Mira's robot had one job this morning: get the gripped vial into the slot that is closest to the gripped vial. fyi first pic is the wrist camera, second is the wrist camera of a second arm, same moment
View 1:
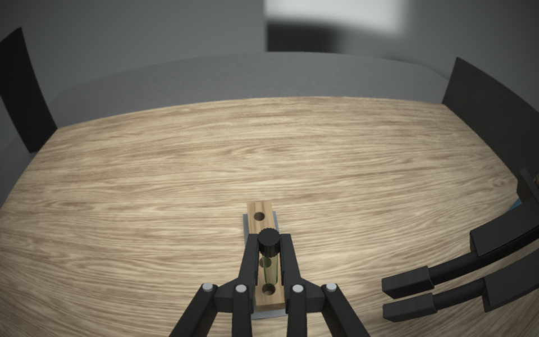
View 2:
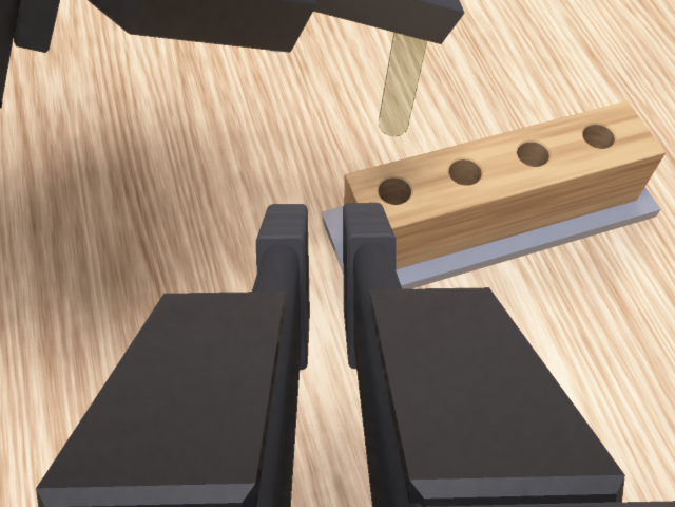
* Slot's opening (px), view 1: (268, 289)
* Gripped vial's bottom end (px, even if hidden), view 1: (271, 280)
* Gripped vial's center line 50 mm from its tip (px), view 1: (269, 249)
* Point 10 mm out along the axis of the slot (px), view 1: (268, 286)
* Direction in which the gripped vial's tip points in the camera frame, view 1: [0.03, 0.78, 0.62]
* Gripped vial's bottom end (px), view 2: (392, 126)
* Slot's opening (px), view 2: (394, 190)
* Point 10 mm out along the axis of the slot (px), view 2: (396, 174)
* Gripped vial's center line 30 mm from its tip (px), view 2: (406, 55)
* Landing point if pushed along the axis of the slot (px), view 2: (385, 196)
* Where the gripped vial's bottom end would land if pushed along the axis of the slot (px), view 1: (271, 293)
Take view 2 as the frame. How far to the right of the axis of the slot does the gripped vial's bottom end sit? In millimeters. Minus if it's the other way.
-3.4
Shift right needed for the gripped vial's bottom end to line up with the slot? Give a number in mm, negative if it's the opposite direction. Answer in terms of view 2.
3.4
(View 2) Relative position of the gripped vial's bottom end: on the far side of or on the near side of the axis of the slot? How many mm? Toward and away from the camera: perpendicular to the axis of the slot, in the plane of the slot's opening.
Near side, 3.5 mm
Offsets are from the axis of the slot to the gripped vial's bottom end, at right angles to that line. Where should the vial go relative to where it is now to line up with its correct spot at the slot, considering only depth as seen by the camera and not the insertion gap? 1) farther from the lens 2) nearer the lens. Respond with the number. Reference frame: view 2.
1
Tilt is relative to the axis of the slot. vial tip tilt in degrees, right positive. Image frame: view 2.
-4
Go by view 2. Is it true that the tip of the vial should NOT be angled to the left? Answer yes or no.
yes
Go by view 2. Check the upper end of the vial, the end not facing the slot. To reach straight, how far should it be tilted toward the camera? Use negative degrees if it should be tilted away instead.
3°
